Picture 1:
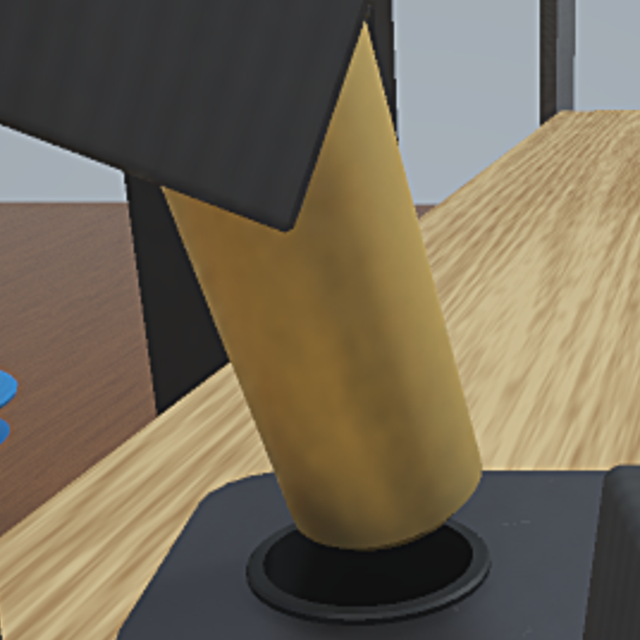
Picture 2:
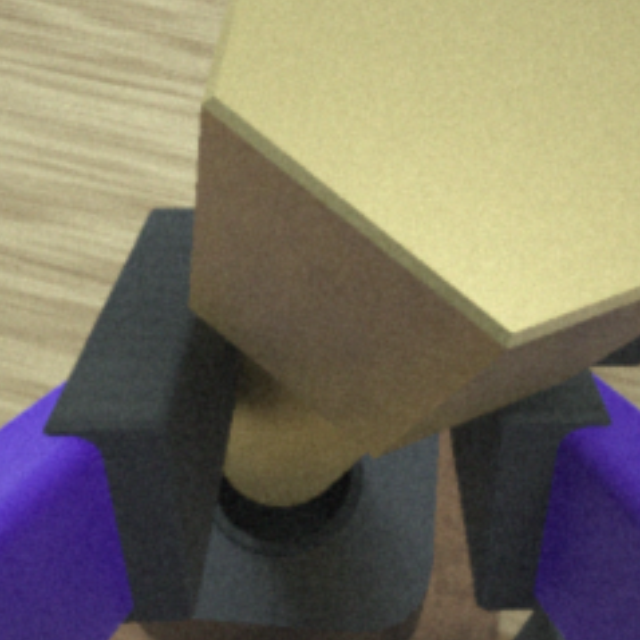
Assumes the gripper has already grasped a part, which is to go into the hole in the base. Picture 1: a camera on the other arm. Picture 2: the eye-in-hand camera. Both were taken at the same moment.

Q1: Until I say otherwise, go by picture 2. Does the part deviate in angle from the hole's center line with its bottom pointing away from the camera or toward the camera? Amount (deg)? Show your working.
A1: Bottom at [281, 441]
50 mm back along its center line: [336, 350]
If it were straight, that would be at [250, 262]
The difference has a component of 91.6 px toward the camera
At about 7.28 px/mm, that's 91.6 / 7.28 = 12.6 mm
Its top leans asin(12.6 / 50) = 15° that way, so its bottom points away from the camera
Final answer: away, 15°
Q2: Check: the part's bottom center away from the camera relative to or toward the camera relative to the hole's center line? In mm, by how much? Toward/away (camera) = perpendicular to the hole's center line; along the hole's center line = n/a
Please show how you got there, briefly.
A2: Picture 2: bottom at [281, 441], hole at [283, 473]
Picture 1: bottom at [390, 498], hole at [368, 556]
Let g be the gap along the axis, d the offset away from picture 2's camera, and s the offset to the right in picture 2
s ≈ 0.6 mm
In picture 2 it looks 5.1 mm out along the axis: 0.38 g + 0.92 d - 0.01 s = 5.1
In picture 1 it looks 6.1 mm out along the axis: 0.9 g + 0.08 d - 0.44 s = 6.1
Solving: g = 6.8 mm, d = 2.7 mm
Final answer: away, 2.7 mm
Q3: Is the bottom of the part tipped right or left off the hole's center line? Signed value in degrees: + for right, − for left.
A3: -9
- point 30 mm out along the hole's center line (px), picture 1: [351, 289]
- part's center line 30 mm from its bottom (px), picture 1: [308, 248]
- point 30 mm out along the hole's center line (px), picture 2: [268, 391]
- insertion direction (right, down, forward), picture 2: [-0.05, 0.60, 0.80]
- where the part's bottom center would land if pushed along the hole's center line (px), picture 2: [284, 457]
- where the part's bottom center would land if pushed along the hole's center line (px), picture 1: [393, 555]
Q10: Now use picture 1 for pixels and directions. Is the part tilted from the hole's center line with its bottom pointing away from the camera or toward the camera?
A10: away
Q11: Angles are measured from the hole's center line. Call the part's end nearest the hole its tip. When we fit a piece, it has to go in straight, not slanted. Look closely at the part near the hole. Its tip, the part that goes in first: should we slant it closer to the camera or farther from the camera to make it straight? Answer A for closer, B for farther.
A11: A
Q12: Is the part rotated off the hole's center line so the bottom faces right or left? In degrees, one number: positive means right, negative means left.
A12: 13
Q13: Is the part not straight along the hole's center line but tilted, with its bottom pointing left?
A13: no
